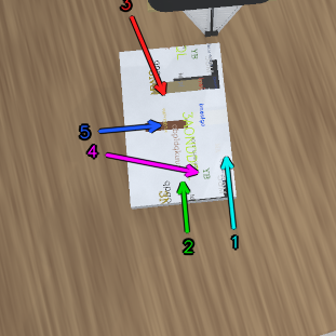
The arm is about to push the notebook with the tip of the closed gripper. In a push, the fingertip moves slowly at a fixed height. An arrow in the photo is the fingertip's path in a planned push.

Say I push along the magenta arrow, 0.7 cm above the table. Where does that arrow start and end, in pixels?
From (107, 155) to (196, 172)

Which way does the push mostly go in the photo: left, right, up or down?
right

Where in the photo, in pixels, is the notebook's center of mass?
(176, 124)

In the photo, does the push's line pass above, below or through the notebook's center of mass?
Below it

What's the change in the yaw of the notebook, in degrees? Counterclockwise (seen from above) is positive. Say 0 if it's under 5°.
38
